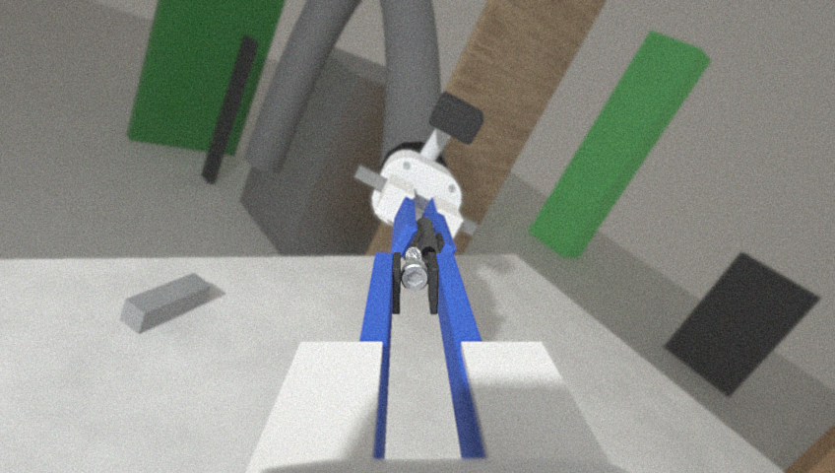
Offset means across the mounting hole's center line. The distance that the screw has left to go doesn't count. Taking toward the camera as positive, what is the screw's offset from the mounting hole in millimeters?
7 mm
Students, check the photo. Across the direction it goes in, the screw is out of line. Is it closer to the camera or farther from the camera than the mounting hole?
Closer
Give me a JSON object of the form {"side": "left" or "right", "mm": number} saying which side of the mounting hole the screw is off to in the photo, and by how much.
{"side": "left", "mm": 6}
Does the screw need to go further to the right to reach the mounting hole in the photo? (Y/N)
Y
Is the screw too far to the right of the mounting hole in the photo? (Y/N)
N
